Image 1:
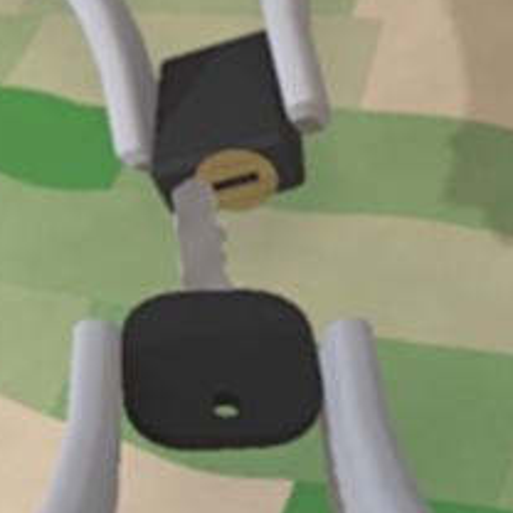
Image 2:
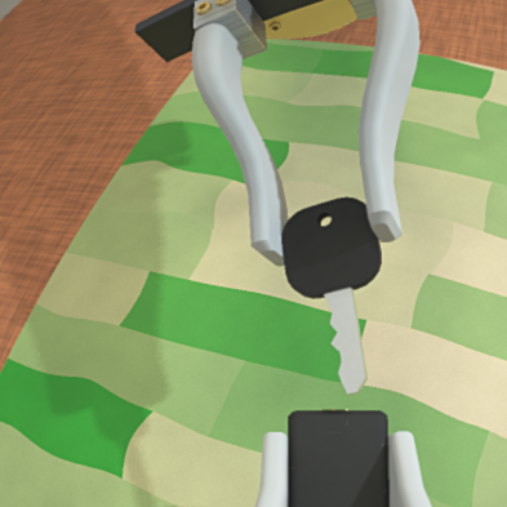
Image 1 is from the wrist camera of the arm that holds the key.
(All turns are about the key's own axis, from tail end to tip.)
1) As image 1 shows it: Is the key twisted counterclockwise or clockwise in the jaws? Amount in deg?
0°

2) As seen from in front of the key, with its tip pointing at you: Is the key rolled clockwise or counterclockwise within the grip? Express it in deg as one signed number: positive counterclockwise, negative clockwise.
0
